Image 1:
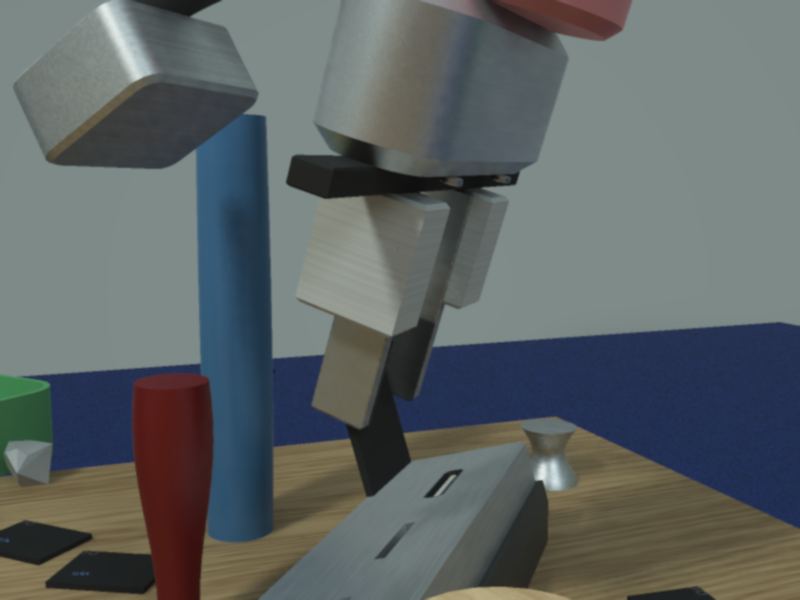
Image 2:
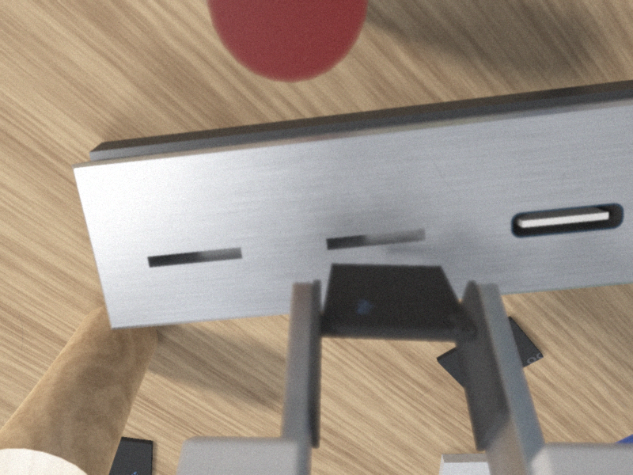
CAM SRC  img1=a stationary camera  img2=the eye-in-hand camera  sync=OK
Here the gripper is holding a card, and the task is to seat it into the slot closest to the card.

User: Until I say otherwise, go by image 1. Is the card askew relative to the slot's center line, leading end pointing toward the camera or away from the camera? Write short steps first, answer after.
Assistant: If it were straight, the card would be seen about 77° from end-on
It's seen about 74° from end-on
Its tail end leans 77 - 74 = 3° toward the camera, so its leading end points away from the camera
=> away
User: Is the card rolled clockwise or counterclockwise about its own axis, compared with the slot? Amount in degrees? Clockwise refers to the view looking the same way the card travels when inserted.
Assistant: clockwise, 6°
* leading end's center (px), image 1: (390, 479)
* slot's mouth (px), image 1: (395, 539)
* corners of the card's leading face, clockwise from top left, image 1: (366, 497), (404, 463), (411, 462), (373, 496)
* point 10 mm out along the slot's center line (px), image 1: (385, 503)
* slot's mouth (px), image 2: (375, 239)
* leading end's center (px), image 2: (385, 268)
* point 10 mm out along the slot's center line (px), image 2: (379, 250)
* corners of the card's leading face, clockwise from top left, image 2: (331, 263), (440, 265), (440, 274), (331, 271)
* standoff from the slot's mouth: 15.9 mm
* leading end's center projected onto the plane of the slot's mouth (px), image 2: (379, 249)
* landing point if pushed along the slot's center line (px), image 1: (405, 537)
